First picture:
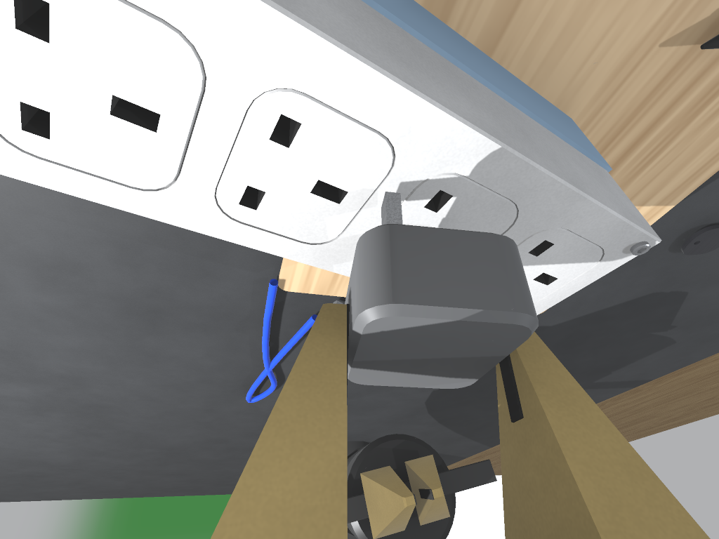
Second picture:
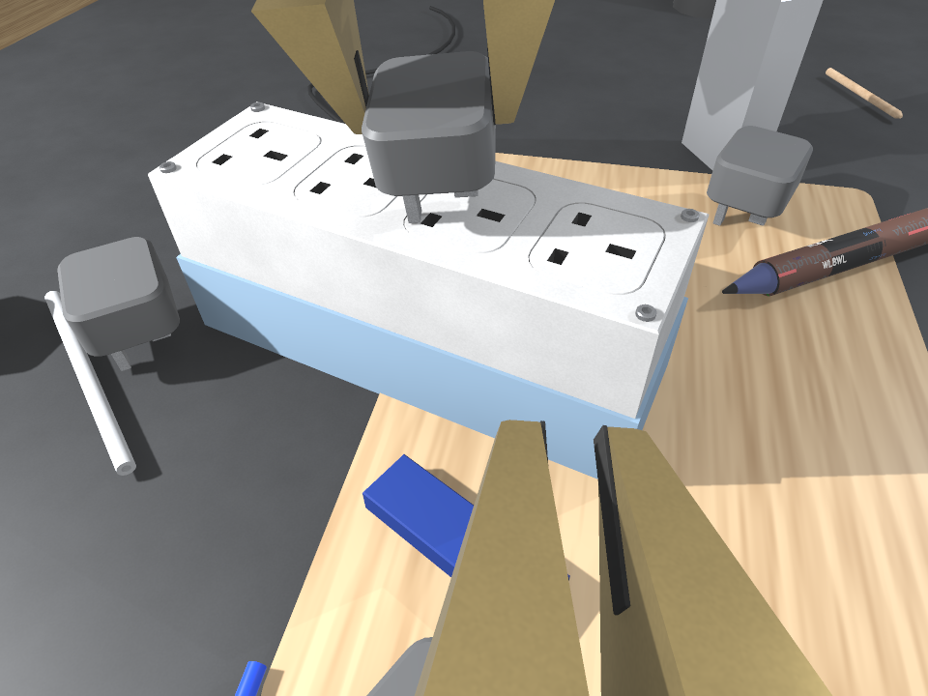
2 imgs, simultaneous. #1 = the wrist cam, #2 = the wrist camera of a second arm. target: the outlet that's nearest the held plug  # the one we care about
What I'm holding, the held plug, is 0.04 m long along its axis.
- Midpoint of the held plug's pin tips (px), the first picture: x=415, y=229
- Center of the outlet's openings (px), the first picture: x=438, y=236
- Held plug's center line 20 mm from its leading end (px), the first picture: x=420, y=287
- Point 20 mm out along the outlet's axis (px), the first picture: x=453, y=288
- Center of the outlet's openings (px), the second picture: x=470, y=209
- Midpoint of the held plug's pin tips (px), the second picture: x=445, y=195
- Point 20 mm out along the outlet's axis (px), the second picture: x=470, y=157
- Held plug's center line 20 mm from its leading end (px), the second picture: x=437, y=145
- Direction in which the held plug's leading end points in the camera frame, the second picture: [0.11, 0.62, 0.77]
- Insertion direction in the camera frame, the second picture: [0.02, 0.69, 0.73]
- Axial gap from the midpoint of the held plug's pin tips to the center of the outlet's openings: 2 mm
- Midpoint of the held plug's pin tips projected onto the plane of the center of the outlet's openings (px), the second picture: x=445, y=201
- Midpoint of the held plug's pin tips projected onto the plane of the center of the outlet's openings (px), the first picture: x=413, y=223

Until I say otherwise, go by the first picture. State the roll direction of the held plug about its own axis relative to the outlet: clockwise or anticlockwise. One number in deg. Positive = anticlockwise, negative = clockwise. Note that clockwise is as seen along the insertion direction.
24

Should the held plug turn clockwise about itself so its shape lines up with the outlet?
Yes

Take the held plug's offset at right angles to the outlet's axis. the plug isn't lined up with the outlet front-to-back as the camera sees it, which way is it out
forward, toward the camera

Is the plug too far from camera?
No

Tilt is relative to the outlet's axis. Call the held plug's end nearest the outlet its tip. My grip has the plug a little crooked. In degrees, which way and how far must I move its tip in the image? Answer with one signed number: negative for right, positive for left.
7°

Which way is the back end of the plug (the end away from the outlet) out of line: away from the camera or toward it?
Away from the camera

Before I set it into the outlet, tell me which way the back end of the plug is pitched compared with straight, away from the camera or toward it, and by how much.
Away from the camera by 2°
